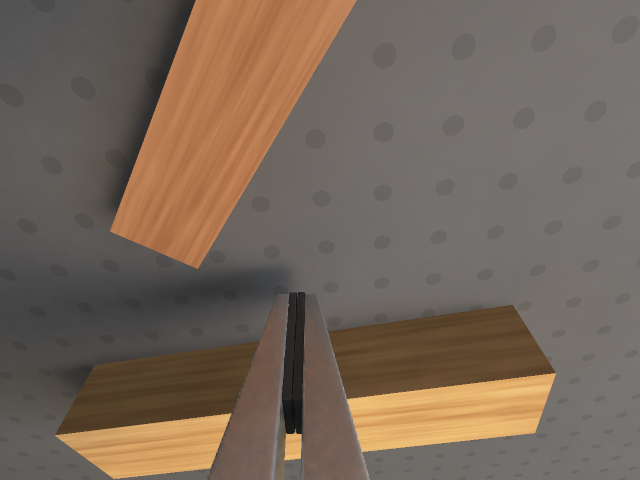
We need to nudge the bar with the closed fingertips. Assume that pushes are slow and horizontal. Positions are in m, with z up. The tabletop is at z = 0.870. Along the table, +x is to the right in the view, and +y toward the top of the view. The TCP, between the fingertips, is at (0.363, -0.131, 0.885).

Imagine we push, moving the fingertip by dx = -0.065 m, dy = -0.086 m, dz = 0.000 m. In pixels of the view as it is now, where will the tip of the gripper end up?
(170, 435)

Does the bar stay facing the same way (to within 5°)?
No.

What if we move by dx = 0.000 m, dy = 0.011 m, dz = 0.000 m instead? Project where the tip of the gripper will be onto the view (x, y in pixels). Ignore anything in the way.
(296, 287)
